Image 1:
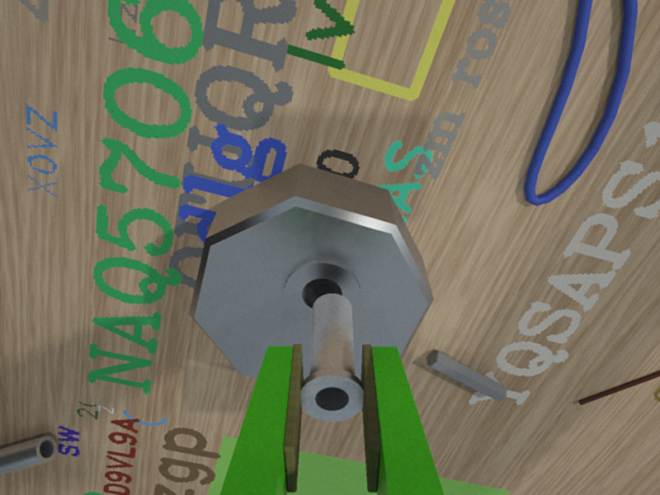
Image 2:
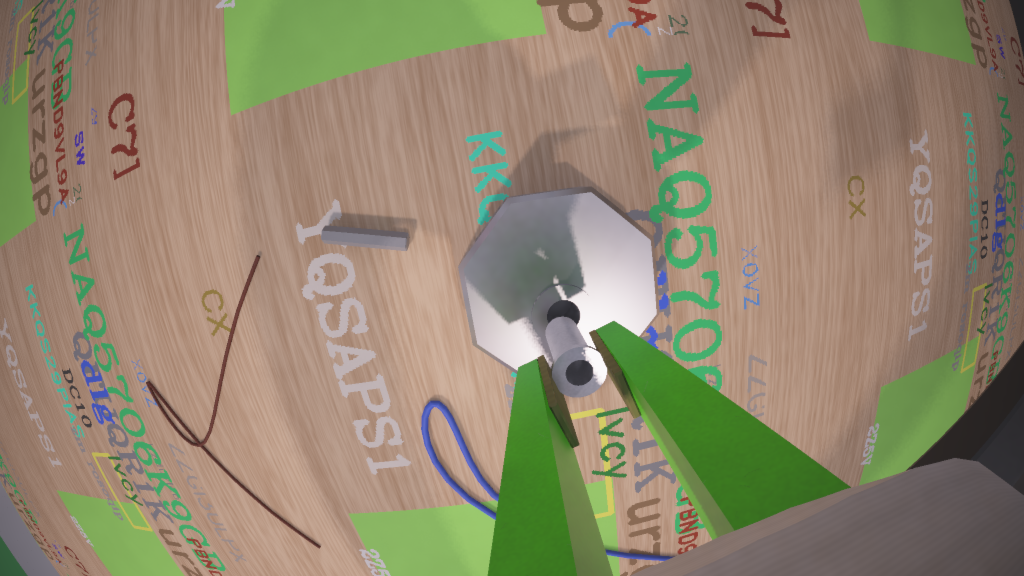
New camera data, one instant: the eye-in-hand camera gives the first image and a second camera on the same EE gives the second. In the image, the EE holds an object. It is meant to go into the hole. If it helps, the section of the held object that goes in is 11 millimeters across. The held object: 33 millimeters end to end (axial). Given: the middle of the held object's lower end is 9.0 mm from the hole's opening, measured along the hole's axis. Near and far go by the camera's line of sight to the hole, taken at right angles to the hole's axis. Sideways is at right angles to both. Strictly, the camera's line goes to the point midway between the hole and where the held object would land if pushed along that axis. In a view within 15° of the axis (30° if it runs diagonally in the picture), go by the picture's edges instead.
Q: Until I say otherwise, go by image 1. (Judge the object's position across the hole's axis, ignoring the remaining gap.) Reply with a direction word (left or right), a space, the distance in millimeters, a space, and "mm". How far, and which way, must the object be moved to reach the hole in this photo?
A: left 3.0 mm
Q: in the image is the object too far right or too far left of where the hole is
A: too far right
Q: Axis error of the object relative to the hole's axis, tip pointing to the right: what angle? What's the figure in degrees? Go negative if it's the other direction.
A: 0
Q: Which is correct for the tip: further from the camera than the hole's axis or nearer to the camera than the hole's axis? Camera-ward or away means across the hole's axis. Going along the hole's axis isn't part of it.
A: nearer
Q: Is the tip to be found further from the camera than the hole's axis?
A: no
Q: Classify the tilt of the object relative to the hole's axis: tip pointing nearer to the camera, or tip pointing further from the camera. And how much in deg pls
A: 1 deg further
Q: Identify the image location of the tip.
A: [332, 309]
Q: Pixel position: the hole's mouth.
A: [322, 294]
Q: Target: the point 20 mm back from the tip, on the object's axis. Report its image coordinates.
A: [332, 359]
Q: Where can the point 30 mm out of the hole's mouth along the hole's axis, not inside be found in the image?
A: [319, 368]
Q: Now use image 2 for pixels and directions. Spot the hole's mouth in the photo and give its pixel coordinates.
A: [563, 316]
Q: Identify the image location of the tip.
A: [561, 332]
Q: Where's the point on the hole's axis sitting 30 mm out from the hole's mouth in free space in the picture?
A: [579, 345]
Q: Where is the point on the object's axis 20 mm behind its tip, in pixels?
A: [571, 355]
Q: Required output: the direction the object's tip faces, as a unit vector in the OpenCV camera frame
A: [-0.05, -0.24, 0.97]
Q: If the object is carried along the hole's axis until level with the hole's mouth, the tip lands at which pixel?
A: [558, 324]
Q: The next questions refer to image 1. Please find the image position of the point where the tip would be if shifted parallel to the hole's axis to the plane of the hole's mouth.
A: [332, 290]
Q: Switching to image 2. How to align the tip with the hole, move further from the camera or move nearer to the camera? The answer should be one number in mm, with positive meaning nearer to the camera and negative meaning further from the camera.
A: 1.7
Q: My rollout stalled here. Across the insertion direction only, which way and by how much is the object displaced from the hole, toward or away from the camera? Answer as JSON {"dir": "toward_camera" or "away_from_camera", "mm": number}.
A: {"dir": "away_from_camera", "mm": 1.7}
